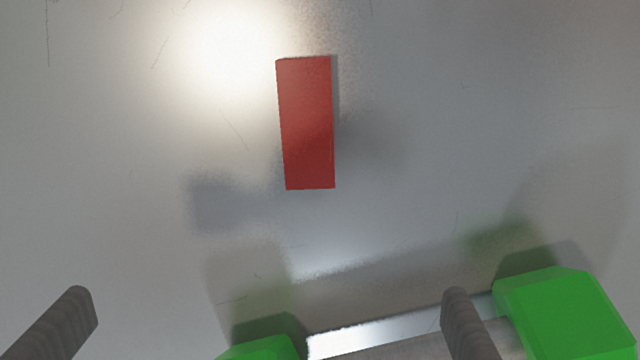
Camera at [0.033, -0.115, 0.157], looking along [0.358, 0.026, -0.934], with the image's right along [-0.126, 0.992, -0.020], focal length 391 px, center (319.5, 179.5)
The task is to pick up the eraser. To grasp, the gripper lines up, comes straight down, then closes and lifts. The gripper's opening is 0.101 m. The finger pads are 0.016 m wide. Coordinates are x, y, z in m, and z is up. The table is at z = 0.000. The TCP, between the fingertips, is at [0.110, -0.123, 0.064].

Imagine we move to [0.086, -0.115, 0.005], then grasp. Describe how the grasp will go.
It's held firmly, and lifts cleanly.

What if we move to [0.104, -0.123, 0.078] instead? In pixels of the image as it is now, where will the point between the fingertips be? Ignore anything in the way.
[259, 327]

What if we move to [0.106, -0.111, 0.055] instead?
[308, 282]
